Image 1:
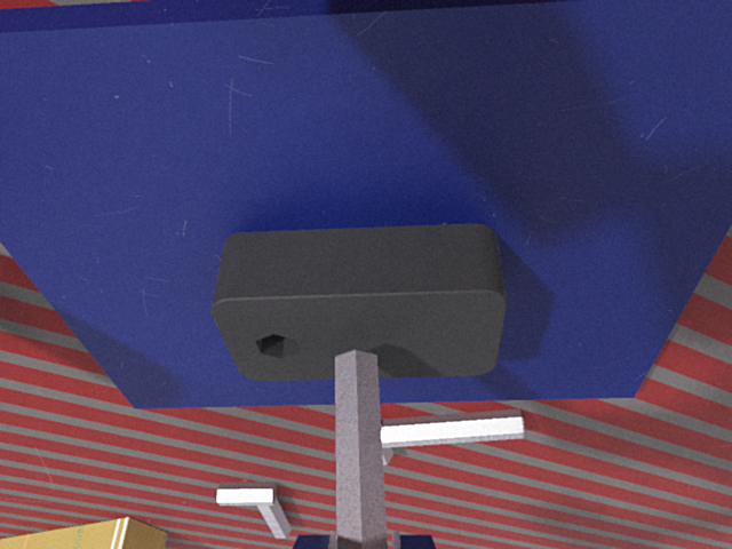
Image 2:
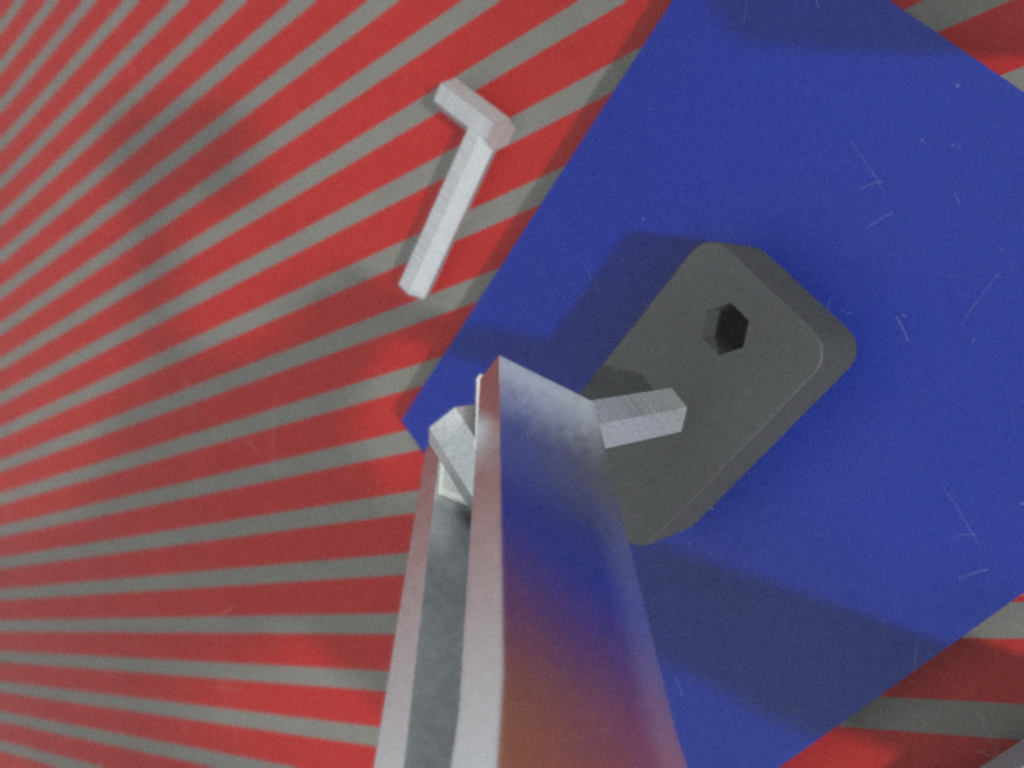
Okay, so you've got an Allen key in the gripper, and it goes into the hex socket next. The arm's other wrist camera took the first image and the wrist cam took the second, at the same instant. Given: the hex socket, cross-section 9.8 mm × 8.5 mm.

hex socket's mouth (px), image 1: (278, 346)
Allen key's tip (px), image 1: (356, 359)
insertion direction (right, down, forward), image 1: [0.01, -0.79, 0.61]
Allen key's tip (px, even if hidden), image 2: (667, 411)
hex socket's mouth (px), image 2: (724, 328)
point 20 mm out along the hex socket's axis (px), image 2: (668, 331)
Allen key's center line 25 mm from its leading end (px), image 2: (581, 427)
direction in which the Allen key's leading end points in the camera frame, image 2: [0.69, -0.08, 0.72]
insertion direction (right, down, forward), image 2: [0.65, -0.07, 0.75]
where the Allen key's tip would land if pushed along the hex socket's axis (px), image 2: (683, 408)
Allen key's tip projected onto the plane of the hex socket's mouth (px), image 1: (356, 333)
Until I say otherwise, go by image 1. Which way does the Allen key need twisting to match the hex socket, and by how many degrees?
Counterclockwise, 3.2°
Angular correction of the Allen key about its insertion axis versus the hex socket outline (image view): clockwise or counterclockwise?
counterclockwise
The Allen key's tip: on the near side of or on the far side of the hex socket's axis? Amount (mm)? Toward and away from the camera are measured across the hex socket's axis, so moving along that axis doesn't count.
near side, 6.9 mm
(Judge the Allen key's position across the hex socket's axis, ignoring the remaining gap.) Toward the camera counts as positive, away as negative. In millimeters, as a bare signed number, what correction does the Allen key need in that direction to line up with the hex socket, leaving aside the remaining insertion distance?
-6.9
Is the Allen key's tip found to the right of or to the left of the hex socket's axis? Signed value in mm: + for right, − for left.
15.8
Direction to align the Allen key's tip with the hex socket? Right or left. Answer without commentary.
left
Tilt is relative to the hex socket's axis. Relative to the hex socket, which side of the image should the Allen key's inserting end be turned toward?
Right
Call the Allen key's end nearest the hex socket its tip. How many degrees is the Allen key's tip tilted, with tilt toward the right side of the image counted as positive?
-3.1°
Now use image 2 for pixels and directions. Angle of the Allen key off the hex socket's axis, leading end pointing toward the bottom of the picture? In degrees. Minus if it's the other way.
-0.6
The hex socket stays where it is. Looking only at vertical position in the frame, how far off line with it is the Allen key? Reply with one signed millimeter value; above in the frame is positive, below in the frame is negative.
-13.8 mm
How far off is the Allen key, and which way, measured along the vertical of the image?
13.8 mm toward the bottom
